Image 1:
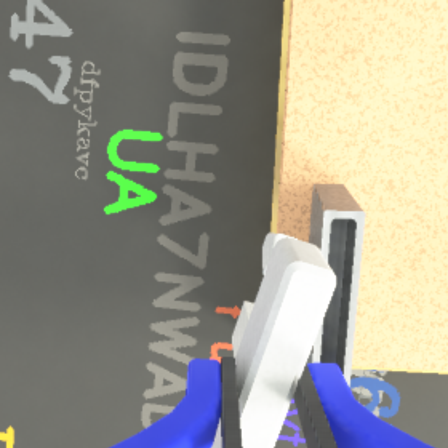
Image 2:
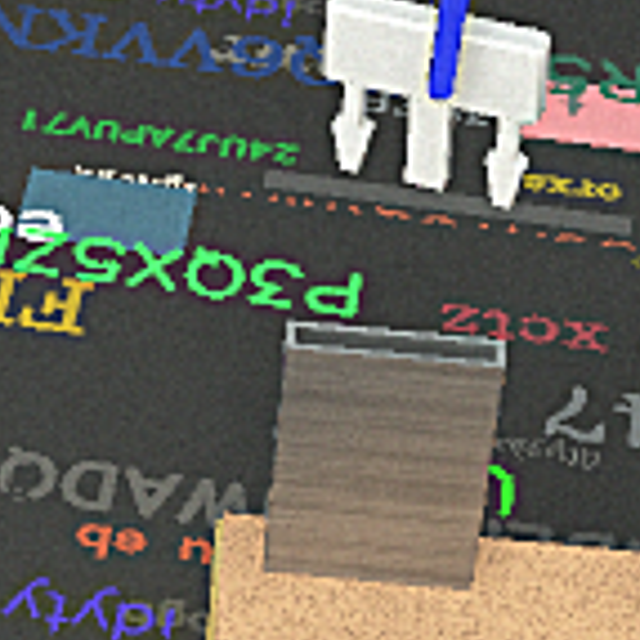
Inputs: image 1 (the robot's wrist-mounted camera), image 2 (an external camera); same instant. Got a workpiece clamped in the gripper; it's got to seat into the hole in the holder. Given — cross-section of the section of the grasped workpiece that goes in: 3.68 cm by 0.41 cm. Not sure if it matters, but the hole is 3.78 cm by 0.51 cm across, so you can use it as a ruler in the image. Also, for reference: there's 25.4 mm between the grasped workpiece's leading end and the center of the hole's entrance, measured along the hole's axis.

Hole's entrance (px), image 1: (336, 311)
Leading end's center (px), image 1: (248, 321)
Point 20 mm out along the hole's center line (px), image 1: (343, 336)
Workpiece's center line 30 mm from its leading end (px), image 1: (260, 380)
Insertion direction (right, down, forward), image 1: [0.17, -0.31, 0.94]
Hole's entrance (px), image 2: (395, 344)
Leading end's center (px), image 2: (427, 181)
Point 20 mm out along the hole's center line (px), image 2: (406, 259)
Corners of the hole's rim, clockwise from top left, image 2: (295, 326), (496, 344), (497, 362), (294, 343)
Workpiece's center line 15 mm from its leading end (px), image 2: (431, 120)
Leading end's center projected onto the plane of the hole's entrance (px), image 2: (413, 288)
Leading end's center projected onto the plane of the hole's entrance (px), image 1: (252, 292)
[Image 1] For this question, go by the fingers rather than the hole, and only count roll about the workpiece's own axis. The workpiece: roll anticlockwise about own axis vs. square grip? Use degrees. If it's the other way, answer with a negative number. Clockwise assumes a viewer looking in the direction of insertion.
-16
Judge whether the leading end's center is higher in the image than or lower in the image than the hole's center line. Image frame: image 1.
Higher
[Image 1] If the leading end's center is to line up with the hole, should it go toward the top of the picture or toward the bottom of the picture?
Down
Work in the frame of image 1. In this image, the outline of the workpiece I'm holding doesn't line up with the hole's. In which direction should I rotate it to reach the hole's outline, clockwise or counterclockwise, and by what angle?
Counterclockwise, 16°.
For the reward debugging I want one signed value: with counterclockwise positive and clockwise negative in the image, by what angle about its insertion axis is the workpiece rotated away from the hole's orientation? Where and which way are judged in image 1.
-16°
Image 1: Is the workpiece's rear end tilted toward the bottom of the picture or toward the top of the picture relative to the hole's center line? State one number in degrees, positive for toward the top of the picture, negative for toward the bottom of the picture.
-3
